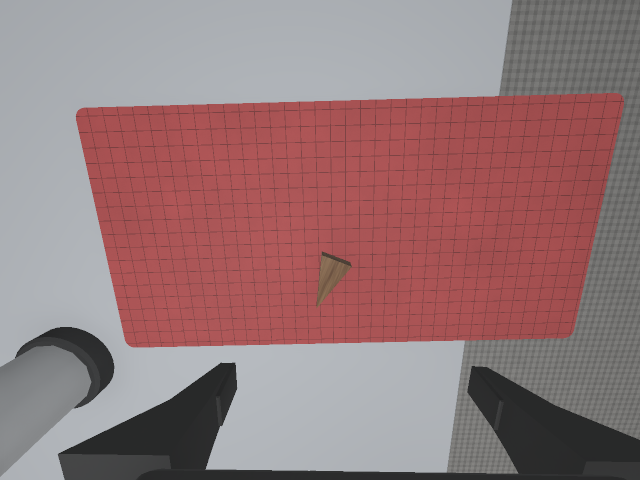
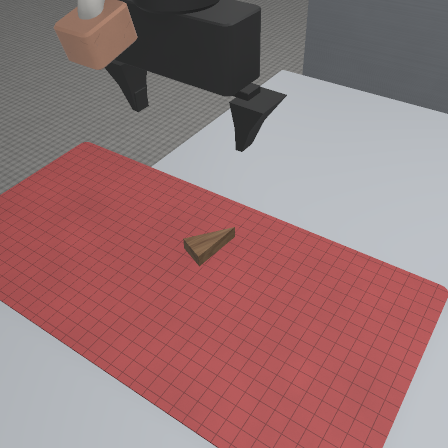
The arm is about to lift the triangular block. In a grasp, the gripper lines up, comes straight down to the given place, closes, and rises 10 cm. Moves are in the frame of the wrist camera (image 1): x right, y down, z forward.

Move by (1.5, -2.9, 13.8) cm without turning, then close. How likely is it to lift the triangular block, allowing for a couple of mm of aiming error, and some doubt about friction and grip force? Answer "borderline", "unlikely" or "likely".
likely

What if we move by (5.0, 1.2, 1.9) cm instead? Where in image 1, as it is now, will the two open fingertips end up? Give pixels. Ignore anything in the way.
(343, 378) and (542, 382)

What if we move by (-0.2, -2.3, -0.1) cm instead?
(231, 325) and (466, 329)
